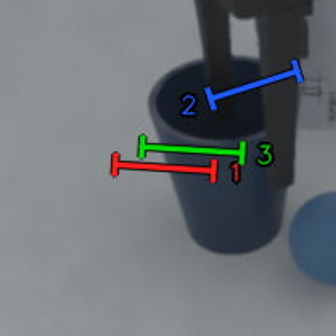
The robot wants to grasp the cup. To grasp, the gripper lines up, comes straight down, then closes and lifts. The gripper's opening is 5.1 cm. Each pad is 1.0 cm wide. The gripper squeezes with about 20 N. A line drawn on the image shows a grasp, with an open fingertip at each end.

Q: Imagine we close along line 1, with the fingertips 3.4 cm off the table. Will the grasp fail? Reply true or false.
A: false
